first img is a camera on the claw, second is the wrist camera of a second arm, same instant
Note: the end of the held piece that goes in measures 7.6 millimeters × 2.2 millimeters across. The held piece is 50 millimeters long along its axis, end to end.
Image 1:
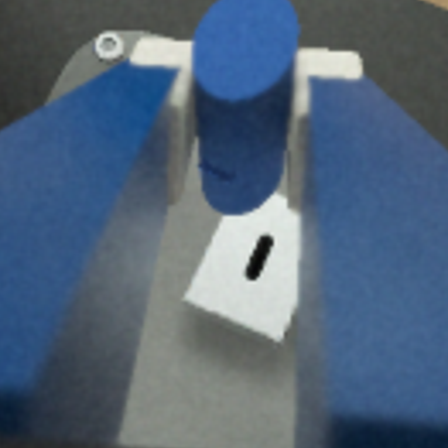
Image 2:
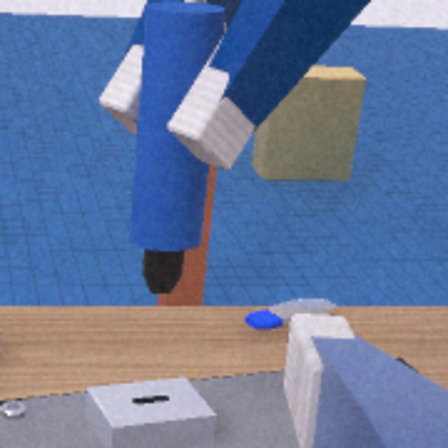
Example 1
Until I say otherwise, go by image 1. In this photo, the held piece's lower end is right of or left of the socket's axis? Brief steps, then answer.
Leading end at [242, 192], socket at [259, 257]
Gap along the axis ≈ 24.7 mm
Pushed straight in, it lands at [242, 241]
Its miss has a component of 17.6 px left
Scale that way ≈ 6.49 px/mm
Offset = 17.6 / 6.49 = 2.7 mm
Answer: Left
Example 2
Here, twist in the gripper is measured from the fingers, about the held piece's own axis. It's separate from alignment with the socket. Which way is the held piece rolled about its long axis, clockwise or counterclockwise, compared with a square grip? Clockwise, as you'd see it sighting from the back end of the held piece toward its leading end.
Clockwise
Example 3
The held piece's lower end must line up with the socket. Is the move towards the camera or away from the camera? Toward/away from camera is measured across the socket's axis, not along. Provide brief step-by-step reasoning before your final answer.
Image 1: leading end at [242, 192], socket at [259, 257]
Image 2: leading end at [160, 292], socket at [150, 399]
Let g be the gap along the axis, d the offset away from image 1's camera, and s the offset to the right in image 1
s ≈ -2.7 mm
In image 1 it looks 8.7 mm out along the axis: 0.26 g + 0.97 d + 0.02 s = 8.7
In image 2 it looks 19.9 mm out along the axis: 0.88 g - 0.33 d + 0.34 s = 19.9
Solving: g = 24.6 mm, d = 2.4 mm
Answer: Towards
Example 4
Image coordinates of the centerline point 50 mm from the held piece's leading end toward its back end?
[244, 44]
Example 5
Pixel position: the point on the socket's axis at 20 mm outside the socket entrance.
[261, 220]
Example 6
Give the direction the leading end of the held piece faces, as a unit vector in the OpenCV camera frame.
[0.02, 0.32, 0.95]
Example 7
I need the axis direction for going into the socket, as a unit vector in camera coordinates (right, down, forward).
[0.02, 0.32, 0.95]
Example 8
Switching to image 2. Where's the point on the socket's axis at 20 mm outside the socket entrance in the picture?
[158, 307]
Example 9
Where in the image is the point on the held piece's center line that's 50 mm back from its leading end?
[185, 10]
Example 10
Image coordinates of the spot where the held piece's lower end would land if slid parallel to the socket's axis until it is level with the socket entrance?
[150, 408]
